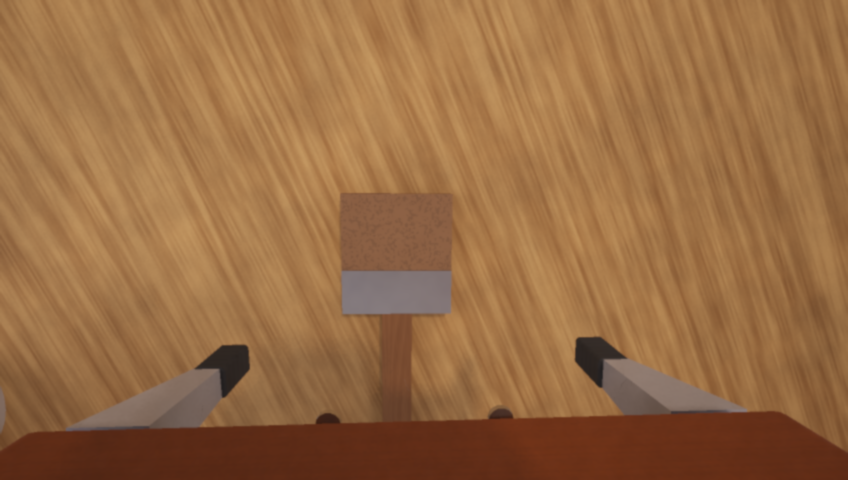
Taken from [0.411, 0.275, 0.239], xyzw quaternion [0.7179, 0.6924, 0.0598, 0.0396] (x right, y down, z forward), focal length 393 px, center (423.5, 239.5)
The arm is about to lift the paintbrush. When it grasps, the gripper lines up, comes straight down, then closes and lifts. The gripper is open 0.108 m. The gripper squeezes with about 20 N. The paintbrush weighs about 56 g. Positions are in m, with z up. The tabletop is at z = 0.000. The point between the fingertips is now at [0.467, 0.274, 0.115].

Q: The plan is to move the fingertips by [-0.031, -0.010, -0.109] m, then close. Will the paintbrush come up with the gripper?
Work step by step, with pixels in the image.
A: Open fingertips: [303, 228] and [484, 225]
Their height above the table: 0.006 m
Way in: clear.
The fingers overlap it by 0.006 m from their tips.
Width at the pads: 0.064 m
Once gripped, the pads press on it head-on.
Weight: about 56 g
Center of mass: [397, 307], 0.049 m horizontally from the middle of where it's gripped
The pads can hold that.
Answer: Yes

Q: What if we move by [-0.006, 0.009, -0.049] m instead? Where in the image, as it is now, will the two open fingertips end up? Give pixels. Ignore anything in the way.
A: [314, 295] and [551, 291]

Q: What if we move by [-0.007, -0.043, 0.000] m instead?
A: [114, 344] and [447, 337]

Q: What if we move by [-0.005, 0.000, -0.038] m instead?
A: [285, 308] and [538, 303]
